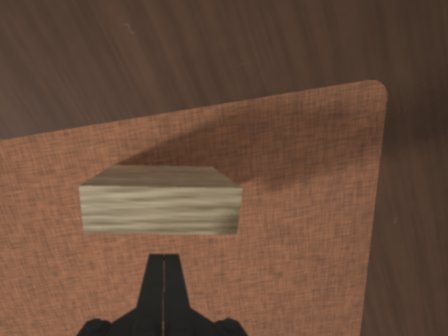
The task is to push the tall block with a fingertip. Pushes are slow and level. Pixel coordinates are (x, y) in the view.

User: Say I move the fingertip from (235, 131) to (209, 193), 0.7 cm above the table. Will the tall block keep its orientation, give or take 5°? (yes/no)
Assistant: no
